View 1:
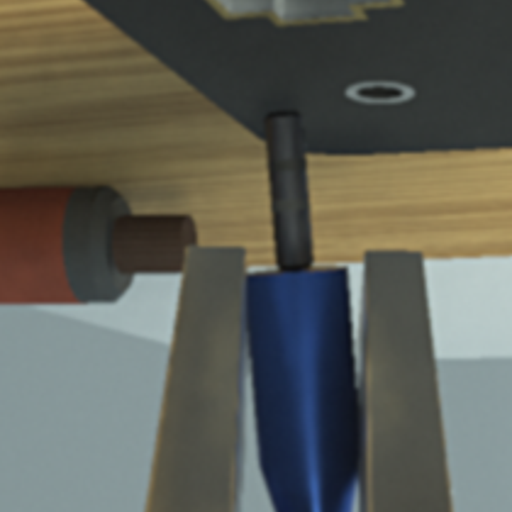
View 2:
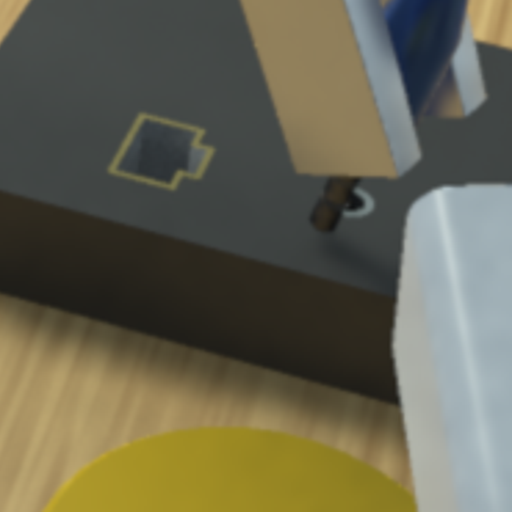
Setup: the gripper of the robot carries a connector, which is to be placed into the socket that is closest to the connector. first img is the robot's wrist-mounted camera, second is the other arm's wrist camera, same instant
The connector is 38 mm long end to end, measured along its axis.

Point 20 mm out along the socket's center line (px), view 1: [377, 317]

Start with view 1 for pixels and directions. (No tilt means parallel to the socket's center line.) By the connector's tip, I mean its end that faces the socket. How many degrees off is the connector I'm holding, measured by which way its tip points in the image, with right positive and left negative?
-5°

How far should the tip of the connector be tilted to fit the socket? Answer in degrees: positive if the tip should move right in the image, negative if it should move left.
+5°
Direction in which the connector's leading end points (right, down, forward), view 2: [-0.30, 0.78, 0.56]
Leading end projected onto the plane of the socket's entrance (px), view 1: [283, 92]

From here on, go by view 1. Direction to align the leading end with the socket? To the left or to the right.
Right

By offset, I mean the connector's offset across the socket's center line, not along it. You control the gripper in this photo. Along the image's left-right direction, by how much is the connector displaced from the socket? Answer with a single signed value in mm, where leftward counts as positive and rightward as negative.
+8.5 mm
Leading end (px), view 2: [321, 225]

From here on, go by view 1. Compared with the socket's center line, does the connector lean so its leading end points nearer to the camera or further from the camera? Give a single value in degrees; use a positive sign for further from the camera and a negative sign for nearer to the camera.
-12
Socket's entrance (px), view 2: [348, 201]
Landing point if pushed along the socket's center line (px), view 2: [319, 237]
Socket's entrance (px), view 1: [380, 92]
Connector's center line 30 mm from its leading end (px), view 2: [416, 34]
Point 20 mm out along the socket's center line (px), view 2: [372, 68]
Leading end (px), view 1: [283, 111]
